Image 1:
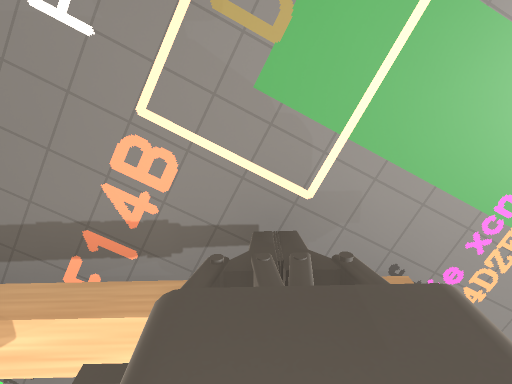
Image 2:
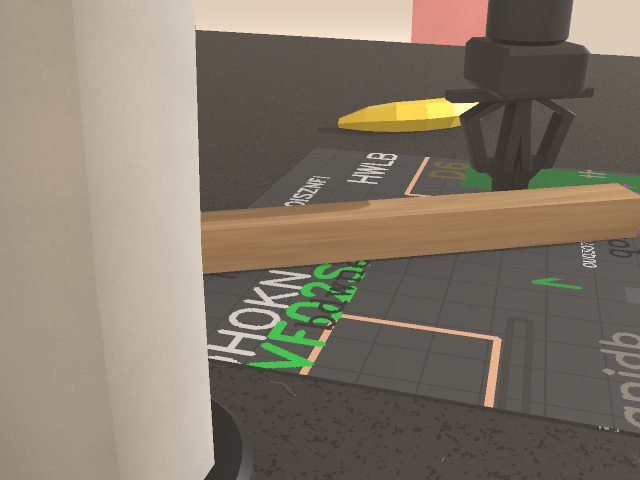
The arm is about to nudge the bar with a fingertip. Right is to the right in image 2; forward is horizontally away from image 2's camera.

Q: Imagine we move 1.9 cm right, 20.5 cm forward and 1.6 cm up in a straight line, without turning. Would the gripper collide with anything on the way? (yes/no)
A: no
